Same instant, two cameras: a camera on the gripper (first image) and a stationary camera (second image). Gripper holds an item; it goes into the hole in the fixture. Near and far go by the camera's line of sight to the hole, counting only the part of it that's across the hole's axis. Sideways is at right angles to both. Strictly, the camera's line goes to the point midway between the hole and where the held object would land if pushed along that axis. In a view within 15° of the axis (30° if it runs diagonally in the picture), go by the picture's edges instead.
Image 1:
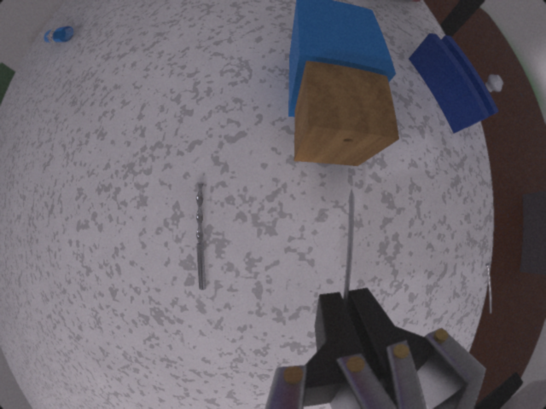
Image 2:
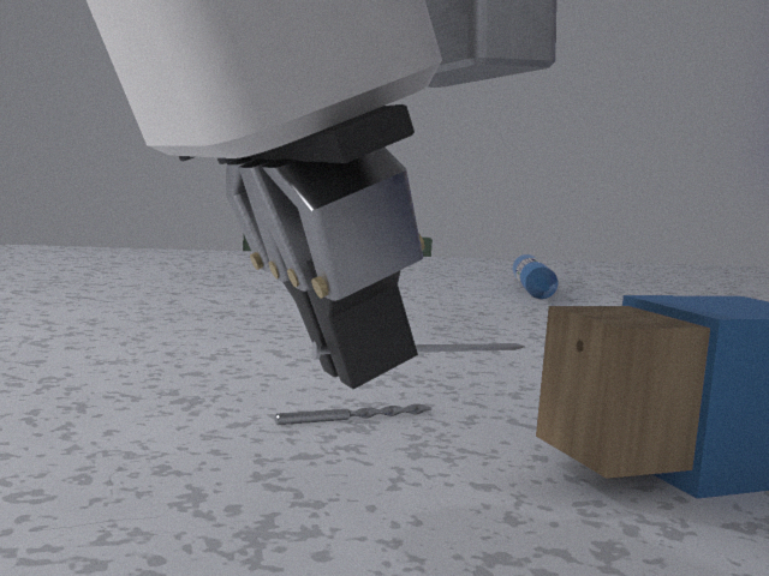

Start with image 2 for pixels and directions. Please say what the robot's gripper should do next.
Move the item 0.0007 m further from the camera. Then guide it straight in.
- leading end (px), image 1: (351, 188)
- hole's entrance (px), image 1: (347, 140)
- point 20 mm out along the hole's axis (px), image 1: (349, 193)
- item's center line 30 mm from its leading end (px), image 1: (348, 273)
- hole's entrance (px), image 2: (579, 346)
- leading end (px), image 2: (524, 346)
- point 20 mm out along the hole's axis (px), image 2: (517, 347)
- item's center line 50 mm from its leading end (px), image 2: (351, 349)
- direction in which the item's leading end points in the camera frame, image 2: [0.93, 0.01, 0.38]
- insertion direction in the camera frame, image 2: [0.93, 0.01, 0.38]
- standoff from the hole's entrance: 0.0182 m
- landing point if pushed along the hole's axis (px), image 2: (580, 345)
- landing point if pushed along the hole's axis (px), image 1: (349, 140)
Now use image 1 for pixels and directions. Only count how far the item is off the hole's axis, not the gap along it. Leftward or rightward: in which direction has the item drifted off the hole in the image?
Rightward
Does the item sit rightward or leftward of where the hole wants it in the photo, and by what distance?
Rightward, 0.7 mm
